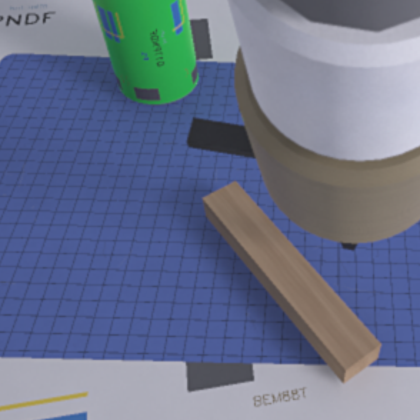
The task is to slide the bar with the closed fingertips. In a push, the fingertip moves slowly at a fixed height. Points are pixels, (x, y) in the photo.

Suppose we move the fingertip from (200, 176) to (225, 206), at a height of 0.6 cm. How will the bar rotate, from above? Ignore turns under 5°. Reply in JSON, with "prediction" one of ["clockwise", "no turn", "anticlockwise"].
{"prediction": "no turn"}
